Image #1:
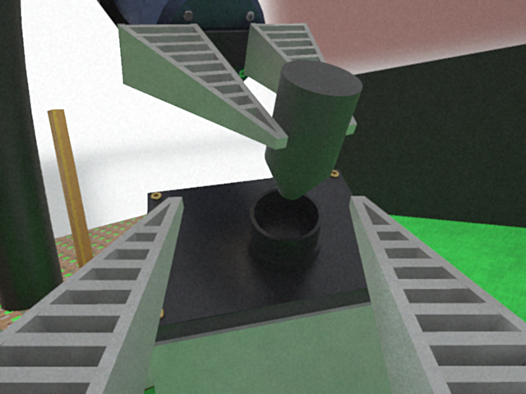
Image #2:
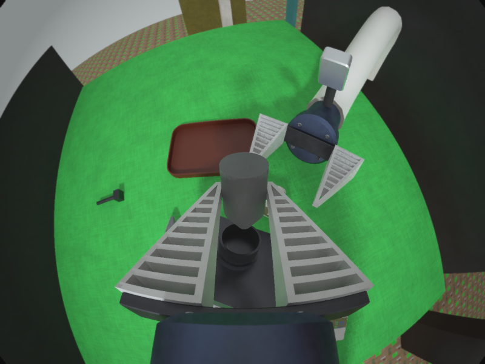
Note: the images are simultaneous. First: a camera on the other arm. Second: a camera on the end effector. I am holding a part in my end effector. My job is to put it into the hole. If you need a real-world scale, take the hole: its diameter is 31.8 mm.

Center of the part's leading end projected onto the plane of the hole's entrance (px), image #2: (241, 236)

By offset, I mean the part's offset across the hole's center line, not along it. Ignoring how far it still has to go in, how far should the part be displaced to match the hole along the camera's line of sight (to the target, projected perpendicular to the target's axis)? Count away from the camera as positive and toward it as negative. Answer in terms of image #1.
+2 mm

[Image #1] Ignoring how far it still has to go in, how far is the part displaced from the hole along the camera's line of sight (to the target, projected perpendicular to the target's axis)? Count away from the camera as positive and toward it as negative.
-2 mm
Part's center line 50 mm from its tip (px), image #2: (244, 170)
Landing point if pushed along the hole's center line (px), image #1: (287, 215)
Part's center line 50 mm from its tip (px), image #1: (318, 89)
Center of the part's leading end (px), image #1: (289, 192)
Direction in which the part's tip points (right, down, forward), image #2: [0.01, 0.80, 0.60]
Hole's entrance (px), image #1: (286, 212)

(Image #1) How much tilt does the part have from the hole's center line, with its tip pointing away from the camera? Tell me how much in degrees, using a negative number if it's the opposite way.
-5
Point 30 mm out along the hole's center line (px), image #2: (246, 214)
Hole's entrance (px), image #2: (240, 237)
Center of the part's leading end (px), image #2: (244, 224)
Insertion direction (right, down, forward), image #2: [-0.14, 0.79, 0.60]
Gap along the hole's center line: 16 mm
